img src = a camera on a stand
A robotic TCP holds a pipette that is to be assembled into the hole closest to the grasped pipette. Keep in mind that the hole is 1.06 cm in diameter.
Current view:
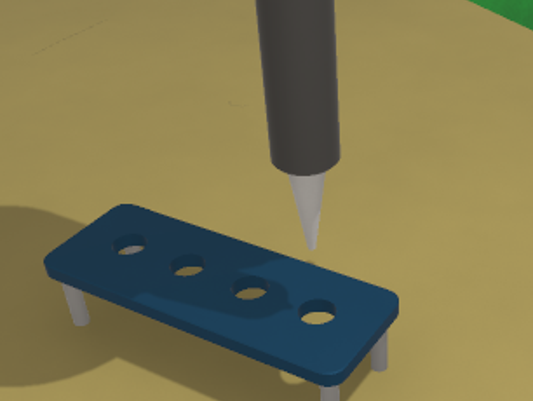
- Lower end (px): (311, 247)
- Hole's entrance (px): (317, 311)
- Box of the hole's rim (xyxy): [297, 299, 336, 324]
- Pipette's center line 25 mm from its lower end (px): (305, 160)
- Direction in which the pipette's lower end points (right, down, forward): [0.02, 0.77, 0.63]
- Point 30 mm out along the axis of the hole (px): (310, 218)
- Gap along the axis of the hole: 21.7 mm
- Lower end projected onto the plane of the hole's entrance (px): (316, 313)
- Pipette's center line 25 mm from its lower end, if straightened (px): (305, 161)

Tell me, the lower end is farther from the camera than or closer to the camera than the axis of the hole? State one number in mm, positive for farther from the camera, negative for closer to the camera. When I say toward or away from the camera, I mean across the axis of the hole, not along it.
-0.9

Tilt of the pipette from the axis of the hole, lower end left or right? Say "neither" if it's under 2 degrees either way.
neither

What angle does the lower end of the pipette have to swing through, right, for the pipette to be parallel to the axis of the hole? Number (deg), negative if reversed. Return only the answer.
0
